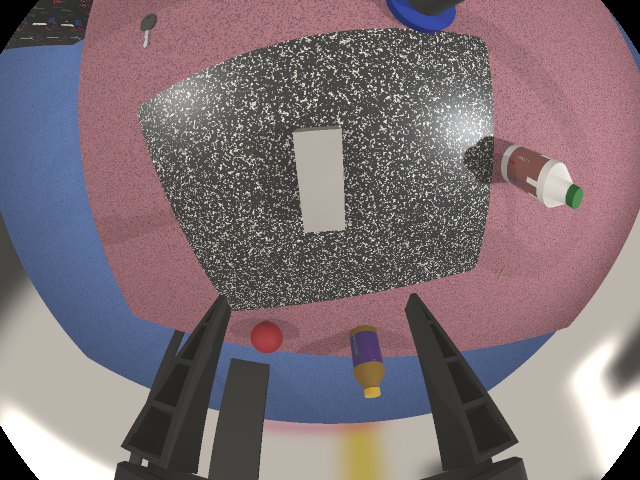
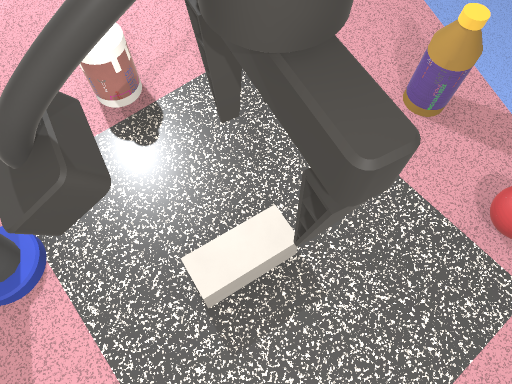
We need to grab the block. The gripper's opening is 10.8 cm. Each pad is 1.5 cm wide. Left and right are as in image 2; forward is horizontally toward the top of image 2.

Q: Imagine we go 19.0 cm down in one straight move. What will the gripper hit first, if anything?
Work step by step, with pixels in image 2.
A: Path of the gripper's tip: (264, 173) to (259, 254)
Height above the table: 20.3 cm to 1.4 cm
Nothing is in the way.
Answer: Nothing
